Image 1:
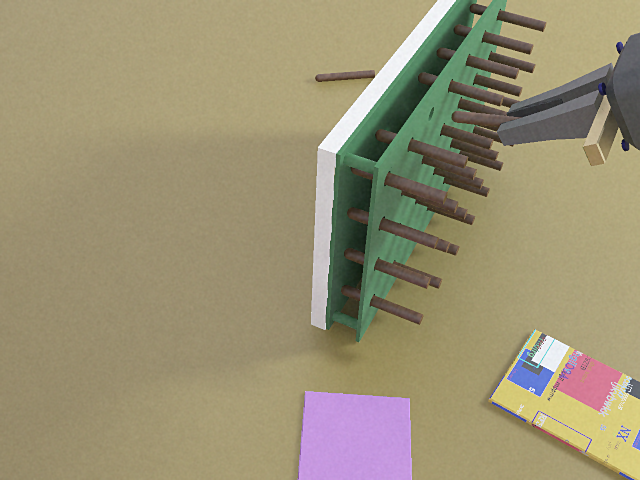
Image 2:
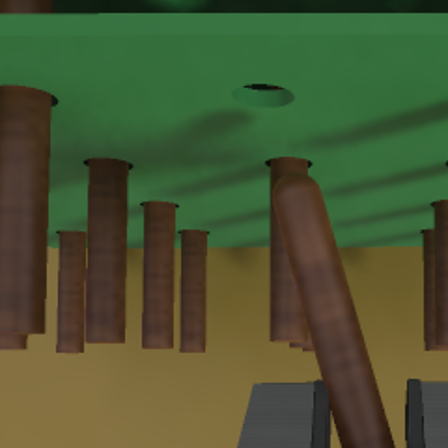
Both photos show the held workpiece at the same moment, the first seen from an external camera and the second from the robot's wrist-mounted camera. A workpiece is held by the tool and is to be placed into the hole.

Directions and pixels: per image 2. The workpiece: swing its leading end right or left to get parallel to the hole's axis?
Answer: right

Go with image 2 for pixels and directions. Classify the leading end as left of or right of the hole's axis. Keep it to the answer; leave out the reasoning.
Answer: right

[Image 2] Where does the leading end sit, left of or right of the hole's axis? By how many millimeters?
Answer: 2.9 mm right

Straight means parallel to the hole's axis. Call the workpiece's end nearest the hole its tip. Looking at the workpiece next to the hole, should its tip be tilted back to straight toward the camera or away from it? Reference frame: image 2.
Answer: Its tip should be tilted back toward the camera.

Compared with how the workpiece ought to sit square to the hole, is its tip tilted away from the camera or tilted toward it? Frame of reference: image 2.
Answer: Away from the camera
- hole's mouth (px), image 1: (431, 113)
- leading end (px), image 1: (451, 116)
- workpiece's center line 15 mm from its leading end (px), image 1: (485, 119)
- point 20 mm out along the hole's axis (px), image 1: (473, 127)
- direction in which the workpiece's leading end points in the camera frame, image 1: [-0.98, -0.13, 0.13]
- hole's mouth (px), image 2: (263, 96)
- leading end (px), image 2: (290, 174)
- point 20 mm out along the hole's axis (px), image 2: (262, 283)
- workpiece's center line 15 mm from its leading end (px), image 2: (329, 310)
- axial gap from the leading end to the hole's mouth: 8.5 mm
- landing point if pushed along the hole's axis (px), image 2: (290, 96)
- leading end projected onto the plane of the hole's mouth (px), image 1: (433, 110)
